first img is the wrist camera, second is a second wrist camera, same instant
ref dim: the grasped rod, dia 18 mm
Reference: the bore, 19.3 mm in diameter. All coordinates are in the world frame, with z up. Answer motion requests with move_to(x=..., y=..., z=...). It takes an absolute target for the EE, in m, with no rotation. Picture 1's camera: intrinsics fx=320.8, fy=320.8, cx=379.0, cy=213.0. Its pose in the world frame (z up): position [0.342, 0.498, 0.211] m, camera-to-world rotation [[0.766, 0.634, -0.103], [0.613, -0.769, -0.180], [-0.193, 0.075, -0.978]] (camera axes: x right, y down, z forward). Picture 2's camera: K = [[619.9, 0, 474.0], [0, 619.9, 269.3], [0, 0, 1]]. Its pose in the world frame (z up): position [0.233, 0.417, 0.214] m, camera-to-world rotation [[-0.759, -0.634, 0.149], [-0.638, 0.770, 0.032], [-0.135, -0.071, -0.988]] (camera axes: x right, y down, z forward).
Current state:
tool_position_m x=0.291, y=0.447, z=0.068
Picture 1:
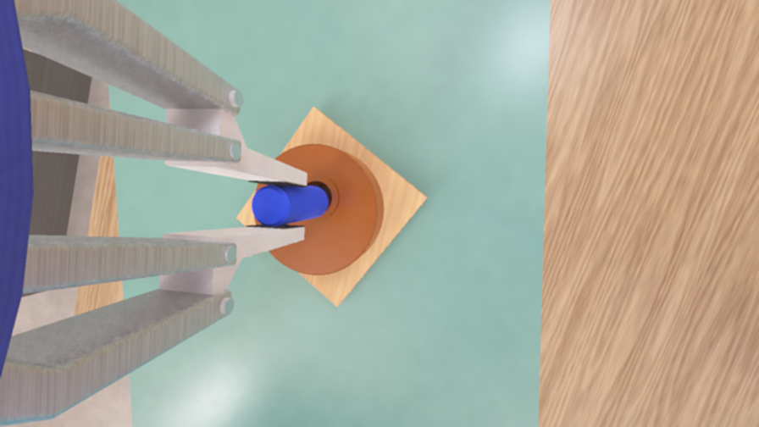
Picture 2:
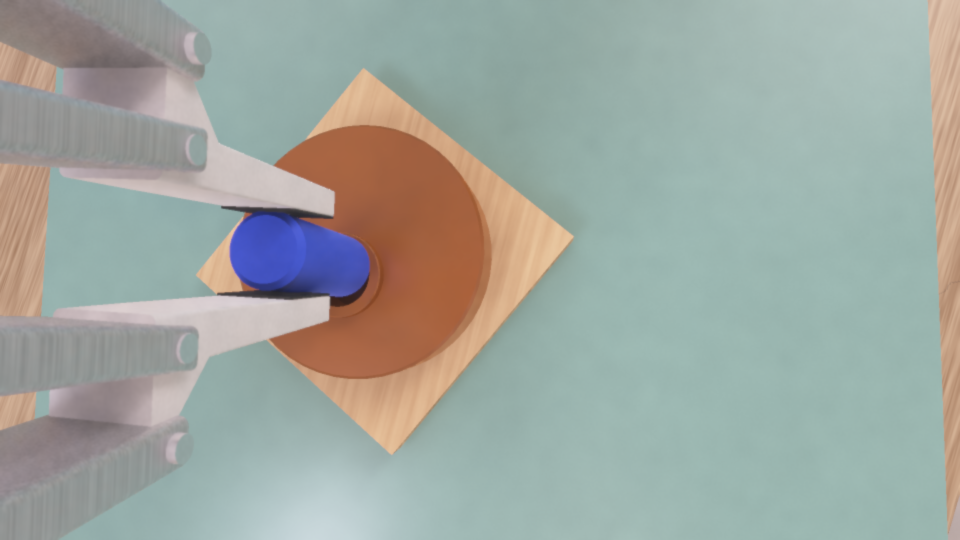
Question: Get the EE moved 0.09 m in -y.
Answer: move_to(x=0.291, y=0.357, z=0.068)

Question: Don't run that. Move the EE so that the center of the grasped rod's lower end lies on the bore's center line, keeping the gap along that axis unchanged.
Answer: move_to(x=0.290, y=0.450, z=0.068)
